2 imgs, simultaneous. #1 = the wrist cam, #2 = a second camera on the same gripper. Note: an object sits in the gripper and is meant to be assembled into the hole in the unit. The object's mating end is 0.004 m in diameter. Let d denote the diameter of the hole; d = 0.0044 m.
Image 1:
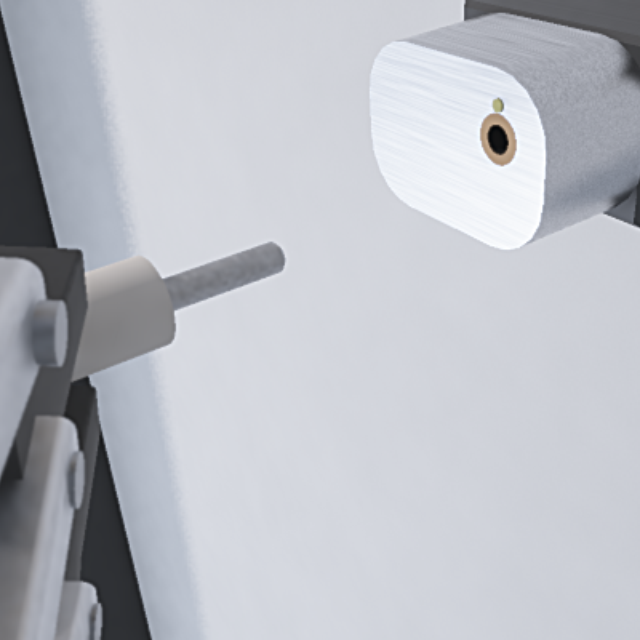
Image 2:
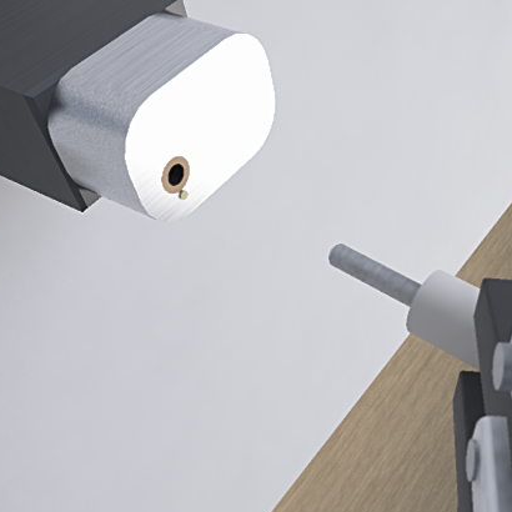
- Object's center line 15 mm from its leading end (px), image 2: (409, 292)
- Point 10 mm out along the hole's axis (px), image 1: (442, 159)
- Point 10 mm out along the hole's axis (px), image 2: (216, 190)
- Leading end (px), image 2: (333, 252)

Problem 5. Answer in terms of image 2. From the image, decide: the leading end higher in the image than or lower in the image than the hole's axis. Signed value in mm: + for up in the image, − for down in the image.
-2.4

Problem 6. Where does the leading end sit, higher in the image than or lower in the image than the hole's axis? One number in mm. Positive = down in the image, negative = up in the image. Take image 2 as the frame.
2.4

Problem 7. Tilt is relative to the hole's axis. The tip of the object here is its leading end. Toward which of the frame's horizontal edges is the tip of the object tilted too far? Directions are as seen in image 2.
Toward the top edge

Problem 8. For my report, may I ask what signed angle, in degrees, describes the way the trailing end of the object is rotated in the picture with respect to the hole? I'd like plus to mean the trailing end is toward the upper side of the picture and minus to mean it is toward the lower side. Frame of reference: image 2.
-5°

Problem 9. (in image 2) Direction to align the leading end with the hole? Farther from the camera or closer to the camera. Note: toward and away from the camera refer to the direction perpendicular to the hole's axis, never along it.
Farther

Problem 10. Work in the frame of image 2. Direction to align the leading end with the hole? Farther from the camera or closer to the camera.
Farther
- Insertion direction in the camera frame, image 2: [-0.86, -0.36, 0.37]
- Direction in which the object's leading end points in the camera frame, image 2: [-0.82, -0.44, 0.36]
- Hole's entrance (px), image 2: (176, 174)
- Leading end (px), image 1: (278, 255)
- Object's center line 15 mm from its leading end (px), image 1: (174, 292)
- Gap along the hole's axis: 39.9 mm
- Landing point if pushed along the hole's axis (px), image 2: (154, 180)
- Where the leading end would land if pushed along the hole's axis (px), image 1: (521, 164)
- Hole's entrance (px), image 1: (498, 139)

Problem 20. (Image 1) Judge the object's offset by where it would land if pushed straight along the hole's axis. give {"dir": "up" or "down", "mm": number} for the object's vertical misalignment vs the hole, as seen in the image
{"dir": "down", "mm": 4.4}
